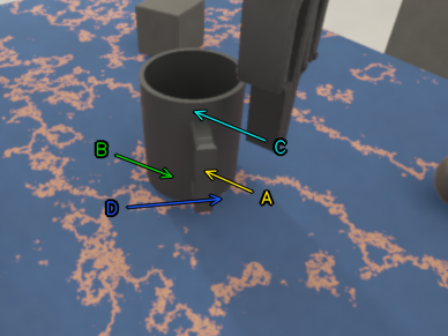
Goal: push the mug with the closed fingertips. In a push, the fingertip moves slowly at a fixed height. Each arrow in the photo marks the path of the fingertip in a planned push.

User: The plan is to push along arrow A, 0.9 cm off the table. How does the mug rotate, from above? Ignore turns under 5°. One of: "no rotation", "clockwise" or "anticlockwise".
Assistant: no rotation

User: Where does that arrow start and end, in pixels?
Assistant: From (251, 191) to (205, 171)
